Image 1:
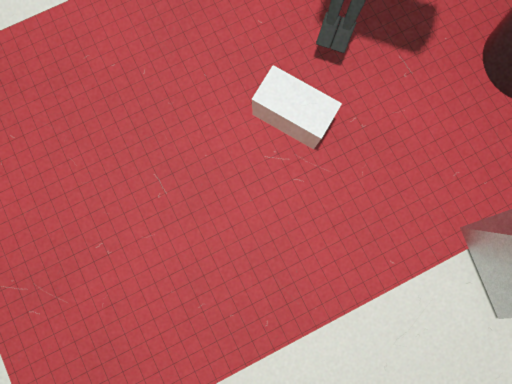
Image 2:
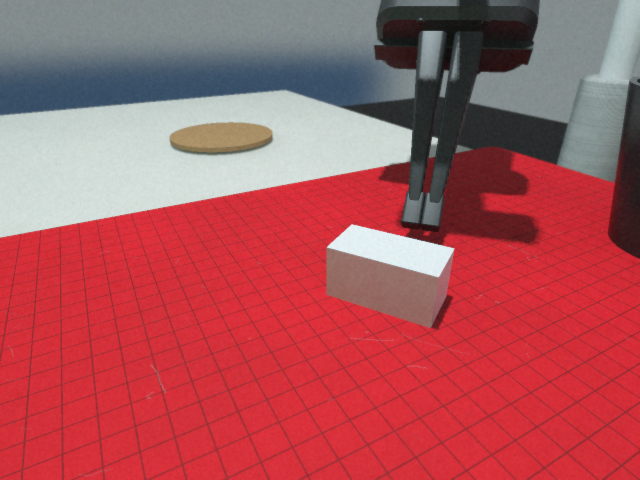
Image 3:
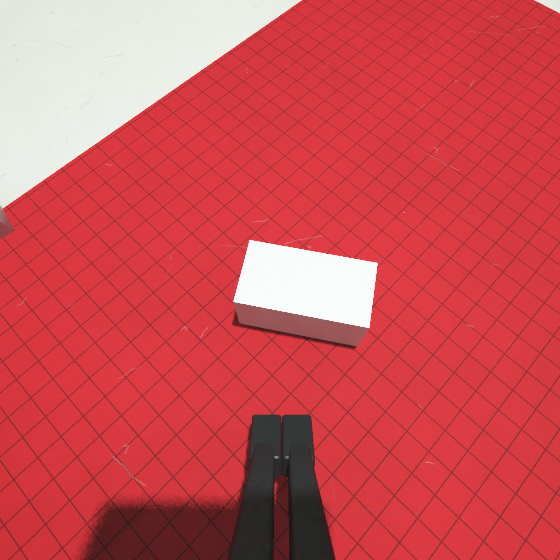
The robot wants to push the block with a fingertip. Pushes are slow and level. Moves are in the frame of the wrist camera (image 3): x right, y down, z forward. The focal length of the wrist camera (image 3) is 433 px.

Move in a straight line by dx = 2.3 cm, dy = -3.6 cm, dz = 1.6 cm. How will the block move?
It slides, and turns counterclockwise by about 25° (seen from above).

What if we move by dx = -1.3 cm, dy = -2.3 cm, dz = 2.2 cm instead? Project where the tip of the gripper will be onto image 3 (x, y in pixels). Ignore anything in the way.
(246, 342)

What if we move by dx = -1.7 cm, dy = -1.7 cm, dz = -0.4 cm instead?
(228, 372)

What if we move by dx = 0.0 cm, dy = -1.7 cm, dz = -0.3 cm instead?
(281, 372)

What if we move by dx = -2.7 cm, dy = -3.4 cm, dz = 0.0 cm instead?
(198, 317)
